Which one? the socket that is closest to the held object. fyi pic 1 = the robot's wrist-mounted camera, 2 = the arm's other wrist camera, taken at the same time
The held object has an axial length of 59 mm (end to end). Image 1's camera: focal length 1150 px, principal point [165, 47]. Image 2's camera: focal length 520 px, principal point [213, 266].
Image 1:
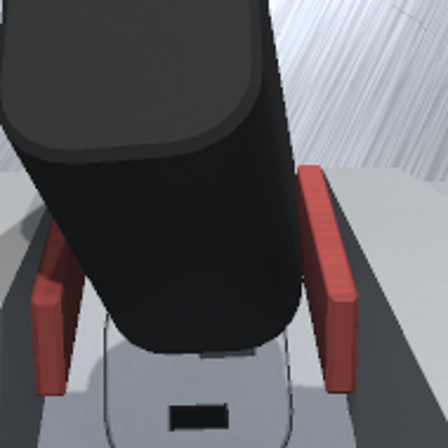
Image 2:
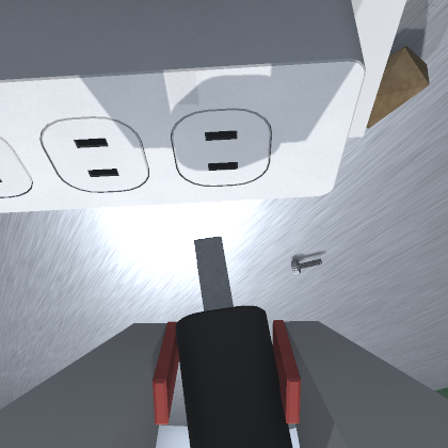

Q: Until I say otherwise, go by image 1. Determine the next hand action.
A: Swing the held object's back end 7° right and 3° toward the camera, pivoting on its tip. Move the held object 4 mm left. Then push it straight in.
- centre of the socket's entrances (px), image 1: [196, 370]
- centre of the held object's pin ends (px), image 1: [226, 298]
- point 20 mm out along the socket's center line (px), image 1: [191, 324]
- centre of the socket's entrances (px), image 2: [222, 151]
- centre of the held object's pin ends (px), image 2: [208, 250]
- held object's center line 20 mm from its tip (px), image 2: [221, 330]
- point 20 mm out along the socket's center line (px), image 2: [225, 217]
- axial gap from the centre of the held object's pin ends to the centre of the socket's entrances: 29 mm
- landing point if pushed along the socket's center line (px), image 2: [205, 152]
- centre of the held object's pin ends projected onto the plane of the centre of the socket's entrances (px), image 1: [227, 368]
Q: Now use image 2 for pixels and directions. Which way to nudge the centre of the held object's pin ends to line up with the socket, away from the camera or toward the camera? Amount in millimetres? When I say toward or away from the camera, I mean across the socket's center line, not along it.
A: 0 mm
